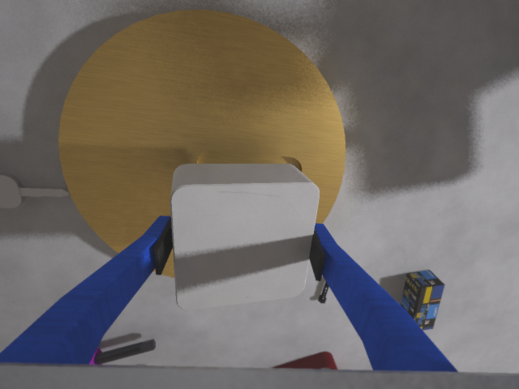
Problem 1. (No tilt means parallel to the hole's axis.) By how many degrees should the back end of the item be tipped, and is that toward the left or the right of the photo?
6.3°, toward the left.
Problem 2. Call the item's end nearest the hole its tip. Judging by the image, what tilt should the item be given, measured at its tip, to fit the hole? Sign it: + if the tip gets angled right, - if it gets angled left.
6.3°
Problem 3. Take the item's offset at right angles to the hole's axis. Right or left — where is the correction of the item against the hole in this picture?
Right
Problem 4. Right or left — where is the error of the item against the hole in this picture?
Left
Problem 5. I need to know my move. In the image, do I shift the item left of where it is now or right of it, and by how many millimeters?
Right of it, 6.7 mm
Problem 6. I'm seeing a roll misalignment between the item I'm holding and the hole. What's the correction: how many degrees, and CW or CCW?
4.2° CW
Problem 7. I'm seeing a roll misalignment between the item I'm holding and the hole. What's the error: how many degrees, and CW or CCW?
4.2° CCW
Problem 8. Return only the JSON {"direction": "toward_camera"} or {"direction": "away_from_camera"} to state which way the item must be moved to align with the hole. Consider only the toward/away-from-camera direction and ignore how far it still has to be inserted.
{"direction": "away_from_camera"}
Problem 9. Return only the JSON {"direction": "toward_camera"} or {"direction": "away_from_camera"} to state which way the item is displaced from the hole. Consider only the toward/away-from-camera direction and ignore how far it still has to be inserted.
{"direction": "toward_camera"}
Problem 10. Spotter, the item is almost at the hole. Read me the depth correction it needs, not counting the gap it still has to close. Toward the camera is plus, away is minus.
-10.3 mm
